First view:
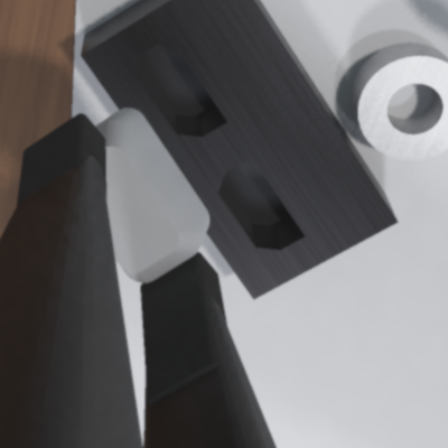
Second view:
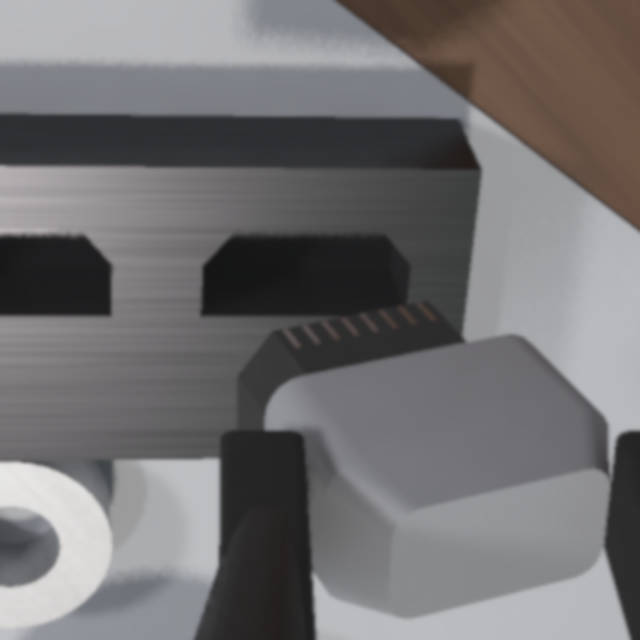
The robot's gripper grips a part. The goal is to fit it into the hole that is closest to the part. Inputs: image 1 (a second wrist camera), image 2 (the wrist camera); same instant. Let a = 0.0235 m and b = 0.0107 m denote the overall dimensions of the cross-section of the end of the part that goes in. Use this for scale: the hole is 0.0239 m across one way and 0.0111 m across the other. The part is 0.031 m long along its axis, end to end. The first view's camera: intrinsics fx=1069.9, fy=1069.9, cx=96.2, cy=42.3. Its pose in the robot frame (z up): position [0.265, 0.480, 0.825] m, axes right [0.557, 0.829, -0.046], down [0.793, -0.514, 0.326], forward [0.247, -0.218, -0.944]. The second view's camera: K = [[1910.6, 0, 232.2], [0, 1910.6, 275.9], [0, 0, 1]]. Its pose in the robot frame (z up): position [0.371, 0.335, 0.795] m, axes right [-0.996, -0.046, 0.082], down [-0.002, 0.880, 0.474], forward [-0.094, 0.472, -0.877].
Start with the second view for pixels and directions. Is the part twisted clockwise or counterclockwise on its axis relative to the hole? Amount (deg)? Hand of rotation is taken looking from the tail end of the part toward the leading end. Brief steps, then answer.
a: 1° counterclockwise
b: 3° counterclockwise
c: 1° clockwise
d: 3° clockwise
Across its leading end, its midline runs from (236, 384) to (455, 339)
Matched to the hole, that would run from (236, 379) to (455, 343)
So it's rolled about 3° counterclockwise
So: b

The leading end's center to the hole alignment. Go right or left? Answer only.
Left

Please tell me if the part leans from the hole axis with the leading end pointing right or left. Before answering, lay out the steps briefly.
Leading end at (348, 361)
30 mm back along its center line: (492, 534)
If it were straight, that would be at (396, 544)
The difference has a component of 96.1 px right
At about 11.85 px/mm, that's 96.1 / 11.85 = 8.1 mm
Its tail end leans asin(8.1 / 30) = 16° that way, so its leading end points left
So: Left

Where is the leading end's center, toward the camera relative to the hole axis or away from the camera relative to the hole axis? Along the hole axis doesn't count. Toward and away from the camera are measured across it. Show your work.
The second view: leading end at (348, 361), hole at (306, 274)
The first view: leading end at (151, 171), hole at (177, 92)
Let g be the gap along the axis, d the offset away from the second view's camera, and s the offset to the right in the second view
s ≈ 2.0 mm
In the second view it looks 9.3 mm out along the axis: 0.49 g + 0.87 d - 0.01 s = 9.3
In the first view it looks 14.9 mm out along the axis: 0.37 g - 0.66 d - 0.66 s = 14.9
Solving: g = 31.4 mm, d = -7.0 mm
So: Toward

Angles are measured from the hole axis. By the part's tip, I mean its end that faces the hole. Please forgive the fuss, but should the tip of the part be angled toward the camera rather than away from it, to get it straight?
No

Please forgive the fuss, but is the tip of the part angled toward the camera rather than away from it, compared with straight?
Yes

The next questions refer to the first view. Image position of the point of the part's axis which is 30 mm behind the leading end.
(123, 207)

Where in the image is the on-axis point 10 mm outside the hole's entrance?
(179, 110)

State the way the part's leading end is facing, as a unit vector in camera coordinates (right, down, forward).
[0.20, -0.09, 0.98]

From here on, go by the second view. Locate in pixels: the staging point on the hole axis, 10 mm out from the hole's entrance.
(317, 317)

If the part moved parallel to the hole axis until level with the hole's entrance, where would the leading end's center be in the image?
(310, 217)

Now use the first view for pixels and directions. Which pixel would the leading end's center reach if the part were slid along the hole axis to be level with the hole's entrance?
(150, 109)

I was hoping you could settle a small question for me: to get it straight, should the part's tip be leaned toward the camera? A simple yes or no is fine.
Yes

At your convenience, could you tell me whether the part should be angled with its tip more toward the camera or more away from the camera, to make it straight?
Toward

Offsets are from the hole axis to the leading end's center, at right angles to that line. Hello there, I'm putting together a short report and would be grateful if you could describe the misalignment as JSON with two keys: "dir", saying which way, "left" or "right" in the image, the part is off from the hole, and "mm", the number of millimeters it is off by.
{"dir": "left", "mm": 6.2}

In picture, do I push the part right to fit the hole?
Yes
